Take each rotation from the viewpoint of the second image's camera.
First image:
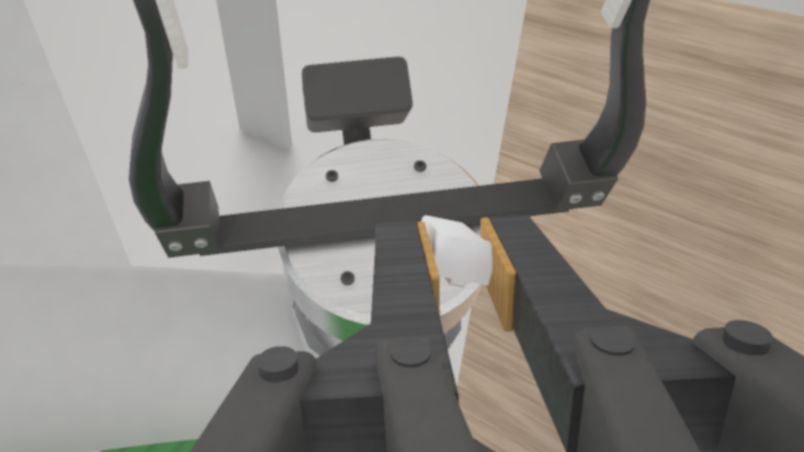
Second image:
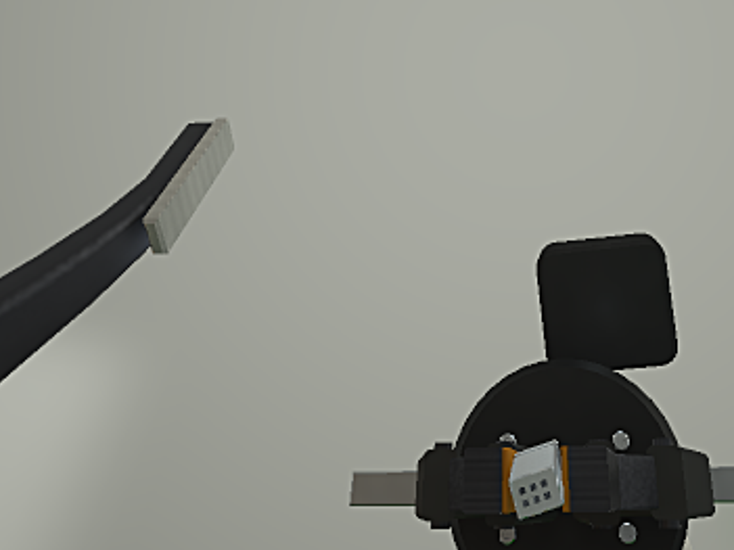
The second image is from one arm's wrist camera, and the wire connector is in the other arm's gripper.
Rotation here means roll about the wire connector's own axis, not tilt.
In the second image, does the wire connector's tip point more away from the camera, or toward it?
Toward

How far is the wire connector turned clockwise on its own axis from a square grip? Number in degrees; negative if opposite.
-15.7

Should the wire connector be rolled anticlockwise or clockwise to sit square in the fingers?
Clockwise
